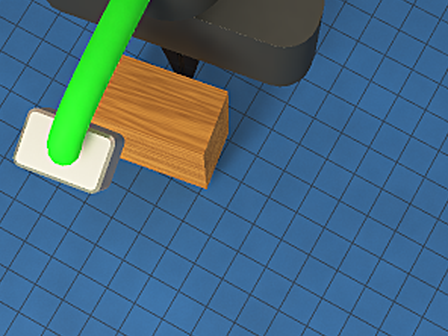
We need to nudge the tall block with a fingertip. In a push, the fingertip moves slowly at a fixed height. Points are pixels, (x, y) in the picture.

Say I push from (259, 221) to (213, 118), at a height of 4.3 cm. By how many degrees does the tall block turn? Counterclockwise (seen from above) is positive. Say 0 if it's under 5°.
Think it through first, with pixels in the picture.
In the picture, it goes mostly up.
The center of mass is at (157, 121). Projected to the push's height, it's at (156, 117).
The push's line passes right of the center of mass.
Pushing up, right of the center of mass, turns it counterclockwise.
Answer: 17
